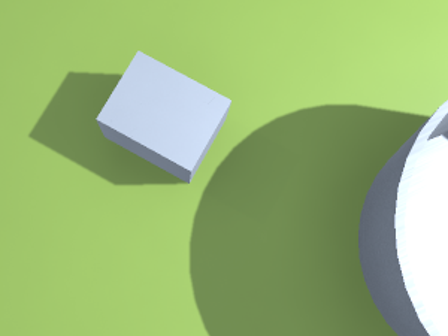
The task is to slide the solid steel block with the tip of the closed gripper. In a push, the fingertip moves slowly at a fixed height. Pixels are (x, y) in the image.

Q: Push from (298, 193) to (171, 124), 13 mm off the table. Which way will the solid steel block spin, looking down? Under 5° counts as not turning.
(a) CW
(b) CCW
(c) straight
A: c
